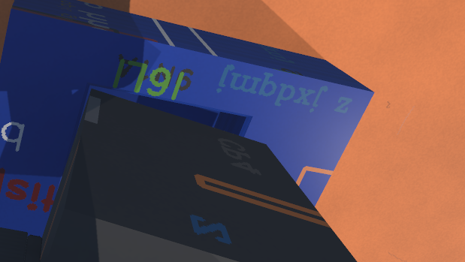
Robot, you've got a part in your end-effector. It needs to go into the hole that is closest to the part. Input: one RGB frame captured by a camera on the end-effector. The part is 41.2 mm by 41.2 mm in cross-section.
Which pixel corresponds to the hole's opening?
[147, 172]
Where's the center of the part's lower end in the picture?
[149, 195]
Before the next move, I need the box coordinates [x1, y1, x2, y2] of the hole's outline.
[51, 86, 248, 243]
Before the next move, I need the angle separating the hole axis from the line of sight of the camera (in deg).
38°
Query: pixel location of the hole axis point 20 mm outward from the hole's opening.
[163, 227]
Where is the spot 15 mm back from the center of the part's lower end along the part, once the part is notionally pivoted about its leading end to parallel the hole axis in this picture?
[162, 244]
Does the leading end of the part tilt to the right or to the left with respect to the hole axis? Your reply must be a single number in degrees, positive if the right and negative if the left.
+5
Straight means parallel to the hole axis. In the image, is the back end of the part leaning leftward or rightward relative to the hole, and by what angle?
Leftward, 5°
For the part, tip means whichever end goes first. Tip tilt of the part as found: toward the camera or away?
As found, the tip is tilted 10° away from the camera.
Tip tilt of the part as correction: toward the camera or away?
As correction, the tip should be tilted 10° toward the camera.
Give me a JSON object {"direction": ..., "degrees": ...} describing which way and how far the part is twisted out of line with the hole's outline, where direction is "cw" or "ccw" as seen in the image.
{"direction": "cw", "degrees": 3}
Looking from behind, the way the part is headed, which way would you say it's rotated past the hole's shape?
Clockwise.
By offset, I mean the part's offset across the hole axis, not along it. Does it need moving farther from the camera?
Yes.
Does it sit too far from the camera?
No.
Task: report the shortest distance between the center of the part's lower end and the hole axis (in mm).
3.8 mm
